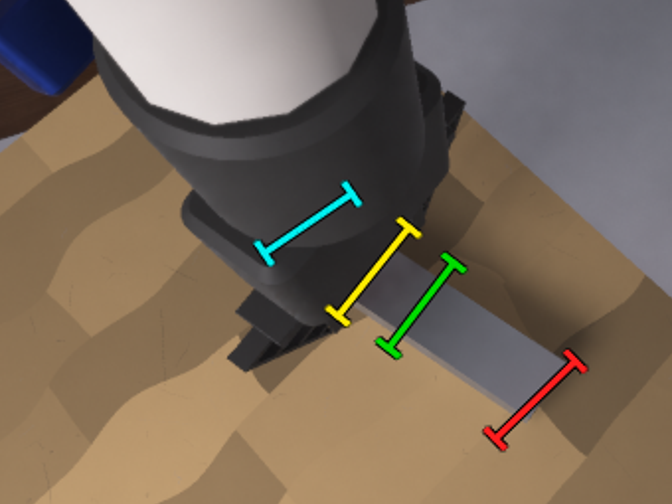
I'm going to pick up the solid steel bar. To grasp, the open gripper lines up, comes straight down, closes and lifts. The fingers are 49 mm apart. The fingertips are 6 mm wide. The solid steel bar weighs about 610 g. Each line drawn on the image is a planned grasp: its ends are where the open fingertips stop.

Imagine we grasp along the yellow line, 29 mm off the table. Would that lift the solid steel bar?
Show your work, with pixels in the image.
Open fingertips: (337, 316) and (408, 227)
Way in: clear.
Between the pads: nothing. They close 9 mm short of it.
Answer: No
